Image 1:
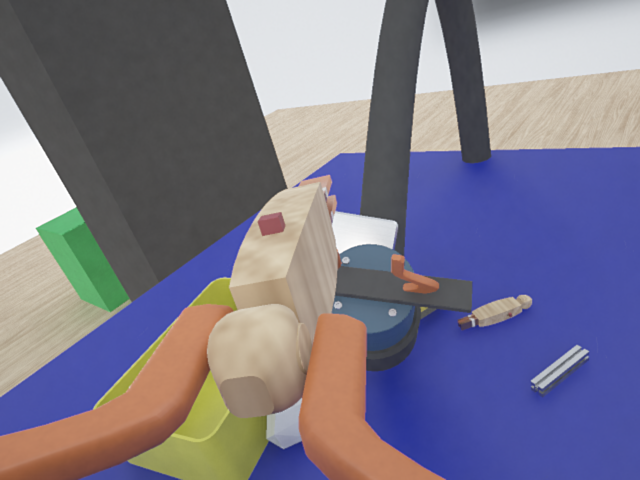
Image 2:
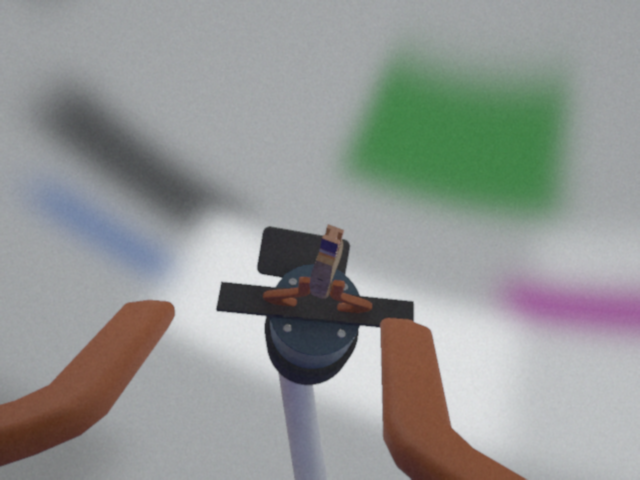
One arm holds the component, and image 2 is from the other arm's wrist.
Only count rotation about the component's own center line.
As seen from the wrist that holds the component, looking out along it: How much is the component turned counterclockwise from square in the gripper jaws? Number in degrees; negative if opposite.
15.8

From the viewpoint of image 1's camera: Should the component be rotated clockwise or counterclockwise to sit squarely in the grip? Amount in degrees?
clockwise, 15.8 degrees

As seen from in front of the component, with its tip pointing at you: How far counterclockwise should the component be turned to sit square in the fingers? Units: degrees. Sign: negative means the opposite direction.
15.8
